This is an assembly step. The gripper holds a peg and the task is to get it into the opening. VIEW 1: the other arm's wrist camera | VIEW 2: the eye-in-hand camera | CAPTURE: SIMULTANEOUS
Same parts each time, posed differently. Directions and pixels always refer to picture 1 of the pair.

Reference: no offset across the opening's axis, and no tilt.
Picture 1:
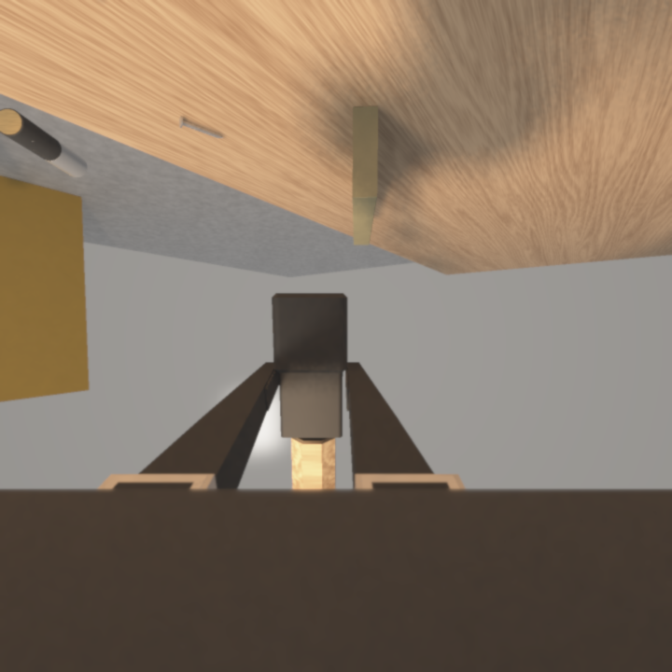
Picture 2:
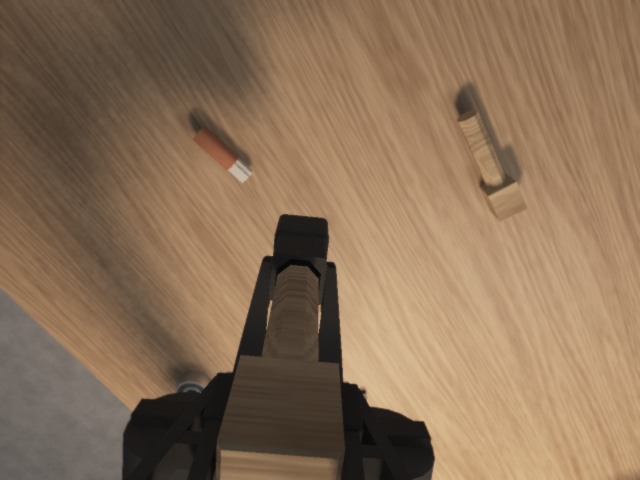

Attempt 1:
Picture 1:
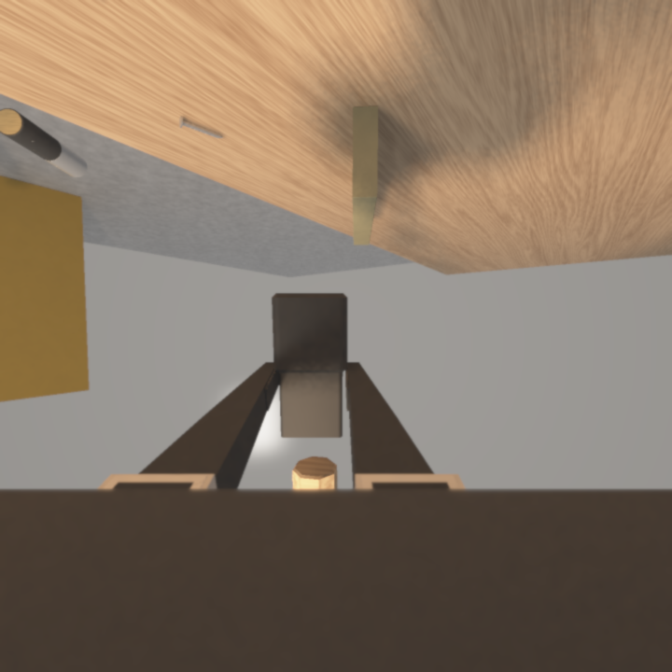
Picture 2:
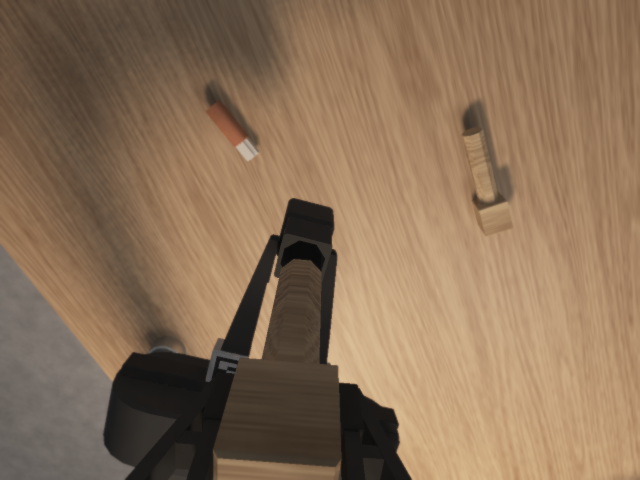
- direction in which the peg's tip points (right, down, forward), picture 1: [0.00, -0.99, -0.13]
